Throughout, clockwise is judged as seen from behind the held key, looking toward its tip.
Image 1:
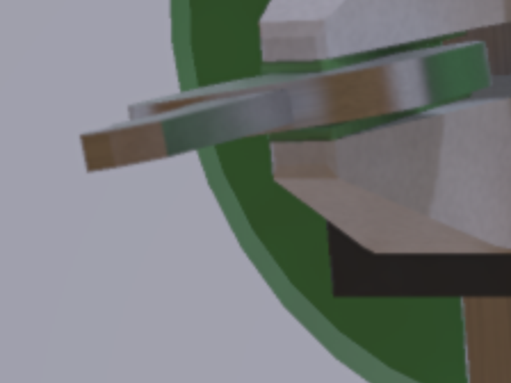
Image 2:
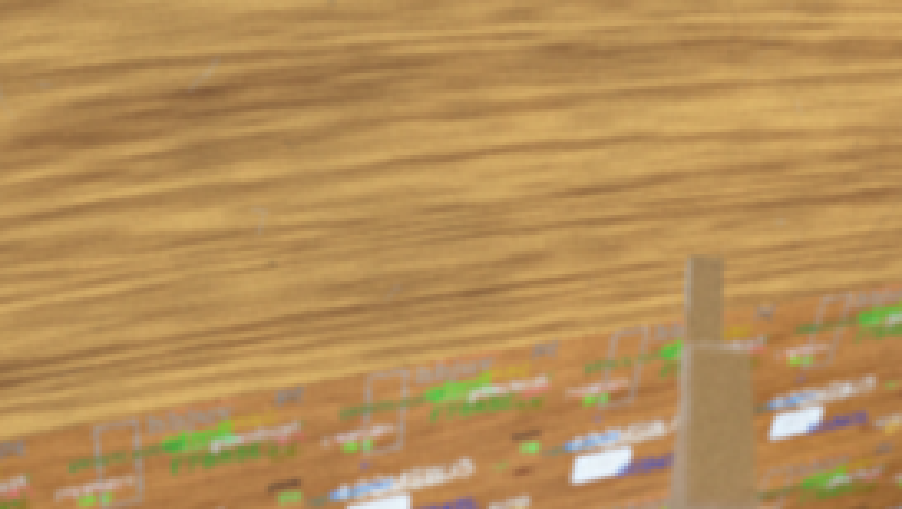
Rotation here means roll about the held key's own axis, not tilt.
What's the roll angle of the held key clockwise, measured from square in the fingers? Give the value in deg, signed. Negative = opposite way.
+7
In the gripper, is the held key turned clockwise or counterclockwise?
Clockwise
